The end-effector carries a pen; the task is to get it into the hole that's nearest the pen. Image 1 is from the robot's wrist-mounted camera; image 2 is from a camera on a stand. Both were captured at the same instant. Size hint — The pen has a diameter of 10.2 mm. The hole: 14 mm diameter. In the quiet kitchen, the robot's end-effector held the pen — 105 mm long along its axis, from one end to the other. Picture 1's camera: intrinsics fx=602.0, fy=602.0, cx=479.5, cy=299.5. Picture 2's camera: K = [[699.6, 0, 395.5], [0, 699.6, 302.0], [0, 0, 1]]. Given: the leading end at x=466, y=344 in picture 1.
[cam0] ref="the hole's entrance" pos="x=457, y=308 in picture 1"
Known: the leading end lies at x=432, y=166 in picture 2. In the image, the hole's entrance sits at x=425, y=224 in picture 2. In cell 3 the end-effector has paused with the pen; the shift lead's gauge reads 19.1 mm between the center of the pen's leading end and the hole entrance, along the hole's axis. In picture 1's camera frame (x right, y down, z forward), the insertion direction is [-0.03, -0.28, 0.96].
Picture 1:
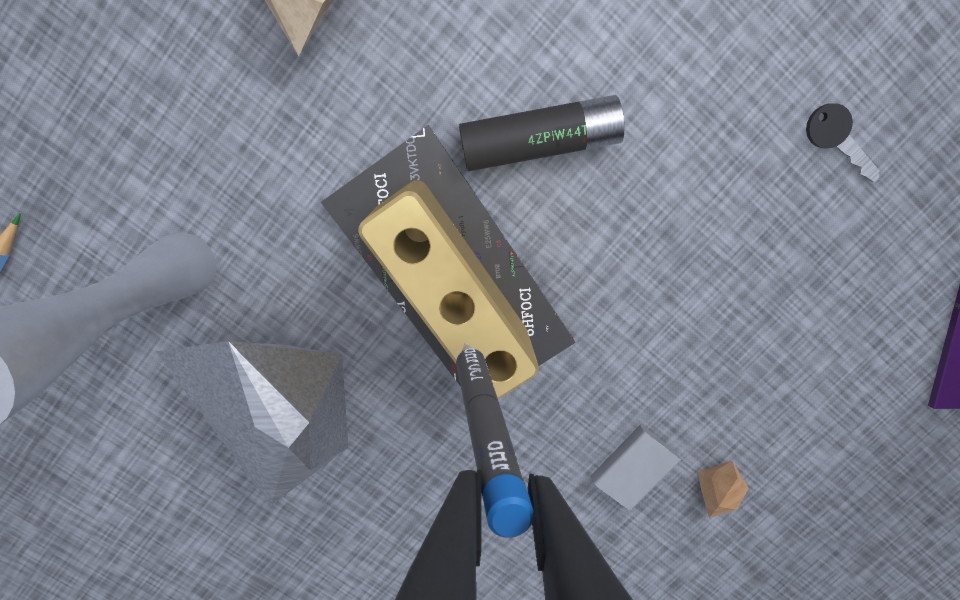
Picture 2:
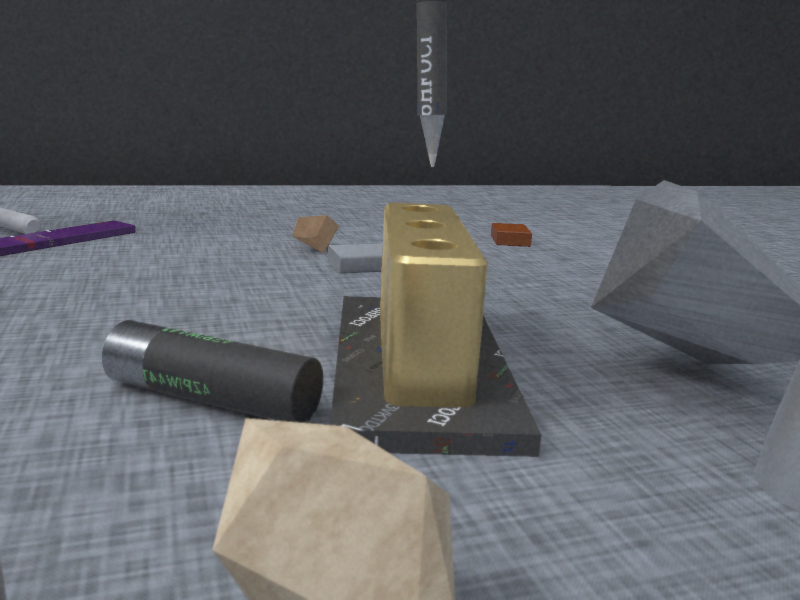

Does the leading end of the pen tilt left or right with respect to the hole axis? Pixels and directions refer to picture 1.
left

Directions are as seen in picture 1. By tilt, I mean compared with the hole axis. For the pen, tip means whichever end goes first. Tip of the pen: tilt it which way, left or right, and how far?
5° to the right

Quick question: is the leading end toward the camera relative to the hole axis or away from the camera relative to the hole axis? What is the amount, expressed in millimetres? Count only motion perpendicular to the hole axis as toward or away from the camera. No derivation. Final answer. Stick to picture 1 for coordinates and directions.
away, 8.2 mm

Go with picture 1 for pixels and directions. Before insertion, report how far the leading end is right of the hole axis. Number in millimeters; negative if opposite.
3.3

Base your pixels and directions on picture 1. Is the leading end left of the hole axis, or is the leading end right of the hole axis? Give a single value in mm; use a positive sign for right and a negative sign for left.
3.3
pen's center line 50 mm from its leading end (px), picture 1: x=481, y=403
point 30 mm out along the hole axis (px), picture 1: x=456, y=333
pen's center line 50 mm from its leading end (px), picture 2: x=431, y=16
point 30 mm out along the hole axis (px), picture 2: x=431, y=137
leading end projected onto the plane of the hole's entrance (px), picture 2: x=429, y=219
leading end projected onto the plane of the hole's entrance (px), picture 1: x=465, y=327

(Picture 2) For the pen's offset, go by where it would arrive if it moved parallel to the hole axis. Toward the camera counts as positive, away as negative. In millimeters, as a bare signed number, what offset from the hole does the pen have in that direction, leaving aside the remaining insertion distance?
-8.8

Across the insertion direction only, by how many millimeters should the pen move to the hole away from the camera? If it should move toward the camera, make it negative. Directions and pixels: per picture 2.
-8.8 mm
